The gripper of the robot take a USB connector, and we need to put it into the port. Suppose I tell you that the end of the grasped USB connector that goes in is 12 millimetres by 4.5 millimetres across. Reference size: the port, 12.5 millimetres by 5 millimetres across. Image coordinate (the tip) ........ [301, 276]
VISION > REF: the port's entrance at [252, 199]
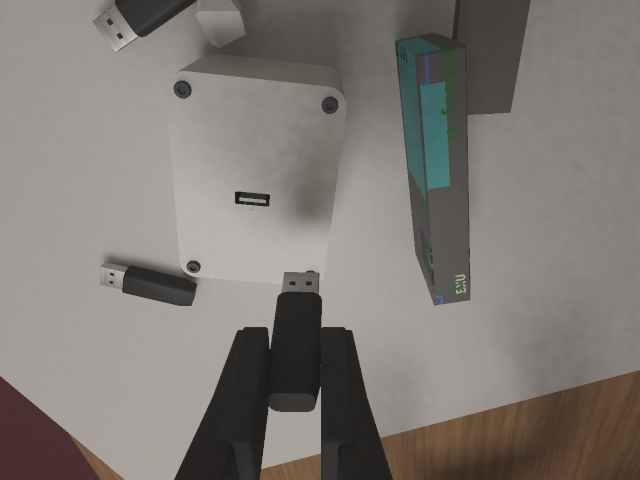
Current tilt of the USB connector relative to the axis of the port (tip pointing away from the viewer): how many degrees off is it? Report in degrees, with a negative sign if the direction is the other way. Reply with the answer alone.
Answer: -6

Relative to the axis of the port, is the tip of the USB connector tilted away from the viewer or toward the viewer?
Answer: toward

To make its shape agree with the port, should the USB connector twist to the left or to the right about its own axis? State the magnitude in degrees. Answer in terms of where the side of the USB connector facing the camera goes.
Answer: right, 6 deg

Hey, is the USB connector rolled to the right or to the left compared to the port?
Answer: left

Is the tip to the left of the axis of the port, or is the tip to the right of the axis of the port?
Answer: right

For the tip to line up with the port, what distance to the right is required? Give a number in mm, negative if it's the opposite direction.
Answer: -21.6

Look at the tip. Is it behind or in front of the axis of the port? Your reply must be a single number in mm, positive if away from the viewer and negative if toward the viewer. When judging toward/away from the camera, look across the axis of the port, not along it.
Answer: 14.5

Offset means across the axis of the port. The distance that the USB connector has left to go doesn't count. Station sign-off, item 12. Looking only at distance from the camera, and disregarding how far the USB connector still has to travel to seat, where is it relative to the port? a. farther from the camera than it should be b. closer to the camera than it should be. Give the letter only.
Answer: a

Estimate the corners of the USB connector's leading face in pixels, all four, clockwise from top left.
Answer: [283, 271], [319, 271], [319, 281], [284, 281]

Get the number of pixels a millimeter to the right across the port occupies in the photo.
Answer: 2.8

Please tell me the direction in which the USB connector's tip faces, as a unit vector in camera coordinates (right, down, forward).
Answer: [0.02, -0.60, 0.80]

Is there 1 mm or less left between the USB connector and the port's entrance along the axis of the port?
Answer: no

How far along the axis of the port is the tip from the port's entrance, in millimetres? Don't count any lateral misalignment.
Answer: 22.1 mm

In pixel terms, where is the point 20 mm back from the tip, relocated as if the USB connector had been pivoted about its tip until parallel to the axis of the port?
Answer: [299, 316]

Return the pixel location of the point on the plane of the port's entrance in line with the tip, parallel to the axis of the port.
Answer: [303, 242]

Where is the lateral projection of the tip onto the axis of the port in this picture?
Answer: [242, 229]

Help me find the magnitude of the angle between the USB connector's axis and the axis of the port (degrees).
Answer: 6 deg
